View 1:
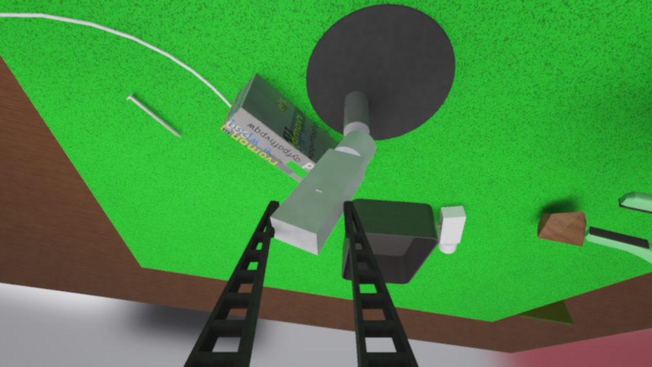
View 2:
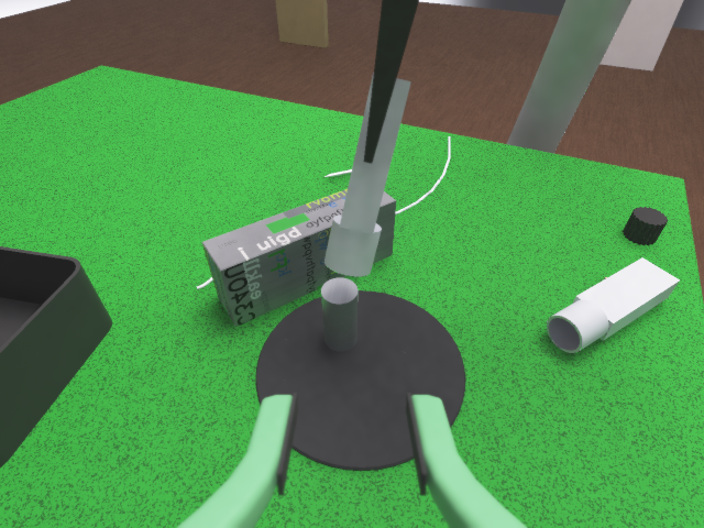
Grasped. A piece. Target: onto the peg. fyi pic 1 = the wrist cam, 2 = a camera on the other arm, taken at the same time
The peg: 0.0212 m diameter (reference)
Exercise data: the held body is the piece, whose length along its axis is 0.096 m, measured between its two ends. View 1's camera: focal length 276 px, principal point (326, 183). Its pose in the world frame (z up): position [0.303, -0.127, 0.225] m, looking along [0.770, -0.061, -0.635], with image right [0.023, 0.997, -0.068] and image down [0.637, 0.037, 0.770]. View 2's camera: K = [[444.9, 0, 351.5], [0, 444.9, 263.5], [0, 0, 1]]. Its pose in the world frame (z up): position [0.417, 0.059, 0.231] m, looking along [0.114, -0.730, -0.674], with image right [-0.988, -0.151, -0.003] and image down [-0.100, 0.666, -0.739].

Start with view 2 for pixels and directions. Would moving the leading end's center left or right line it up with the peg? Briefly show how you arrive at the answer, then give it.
Leading end at (347, 266), peg at (339, 290)
Gap along the axis ≈ 21.5 mm
Pushed straight on, it lands at (347, 294)
Its miss has a component of 8.3 px right
Scale that way ≈ 1.74 px/mm
Offset = 8.3 / 1.74 = 4.8 mm
Answer: left
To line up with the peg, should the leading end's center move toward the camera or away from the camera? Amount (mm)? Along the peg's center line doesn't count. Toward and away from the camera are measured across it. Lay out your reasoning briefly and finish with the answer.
View 2: leading end at (347, 266), peg at (339, 290)
View 1: leading end at (359, 145), peg at (356, 132)
Let g be the gap along the axis, d the offset away from view 2's camera, and s the offset to the right in view 2
s ≈ 4.8 mm
In view 2 it looks 12.8 mm out along the axis: 0.7 g + 0.72 d - 0.01 s = 12.8
In view 1 it looks 2.4 mm across the axis (right is positive): -0.99 d - 0.12 s = 2.4
Solving: g = 21.4 mm, d = -3.0 mm
Answer: away, 3.0 mm
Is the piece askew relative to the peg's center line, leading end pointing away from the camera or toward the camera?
toward
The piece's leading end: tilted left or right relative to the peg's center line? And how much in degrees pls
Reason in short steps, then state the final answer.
Leading end at (347, 266)
50 mm back along its center line: (368, 175)
If it were straight, that would be at (346, 187)
The difference has a component of 23.7 px right
At about 2.07 px/mm, that's 23.7 / 2.07 = 11.4 mm
Its back end leans asin(11.4 / 50) = 13° that way, so its leading end points left
Answer: left, 13 degrees
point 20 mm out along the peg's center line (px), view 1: (356, 149)
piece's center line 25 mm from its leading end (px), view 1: (346, 163)
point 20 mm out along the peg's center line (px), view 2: (338, 264)
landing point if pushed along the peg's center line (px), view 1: (359, 127)
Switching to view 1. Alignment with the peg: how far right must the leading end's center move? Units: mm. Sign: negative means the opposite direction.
-2.5
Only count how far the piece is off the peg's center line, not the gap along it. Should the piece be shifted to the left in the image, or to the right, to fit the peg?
It should be shifted to the left.
